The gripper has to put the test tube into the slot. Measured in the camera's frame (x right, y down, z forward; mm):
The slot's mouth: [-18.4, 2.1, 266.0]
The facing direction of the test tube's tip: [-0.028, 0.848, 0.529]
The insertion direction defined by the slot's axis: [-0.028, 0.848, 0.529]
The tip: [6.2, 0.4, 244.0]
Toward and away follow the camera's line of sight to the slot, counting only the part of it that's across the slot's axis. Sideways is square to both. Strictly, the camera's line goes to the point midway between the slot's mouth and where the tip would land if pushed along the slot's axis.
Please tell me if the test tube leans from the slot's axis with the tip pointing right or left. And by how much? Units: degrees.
0°

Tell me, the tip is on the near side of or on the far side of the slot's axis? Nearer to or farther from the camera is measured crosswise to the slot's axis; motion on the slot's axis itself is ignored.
Near side

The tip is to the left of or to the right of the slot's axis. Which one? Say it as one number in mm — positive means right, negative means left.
+24
